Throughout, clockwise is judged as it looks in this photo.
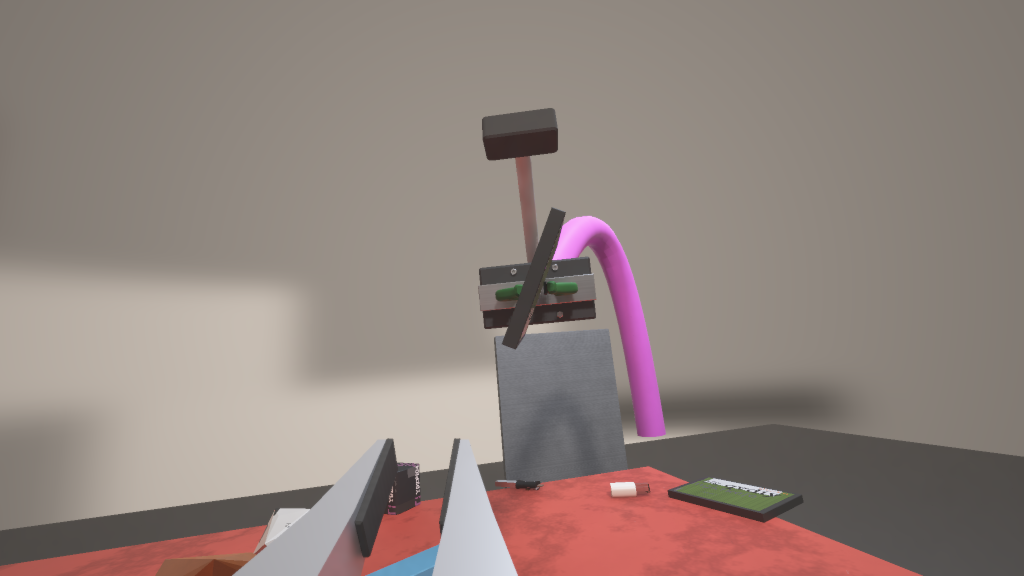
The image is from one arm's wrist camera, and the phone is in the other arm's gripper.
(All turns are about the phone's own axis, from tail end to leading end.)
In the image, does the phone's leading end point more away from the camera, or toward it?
toward
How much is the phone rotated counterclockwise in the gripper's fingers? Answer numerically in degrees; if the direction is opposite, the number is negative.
-26
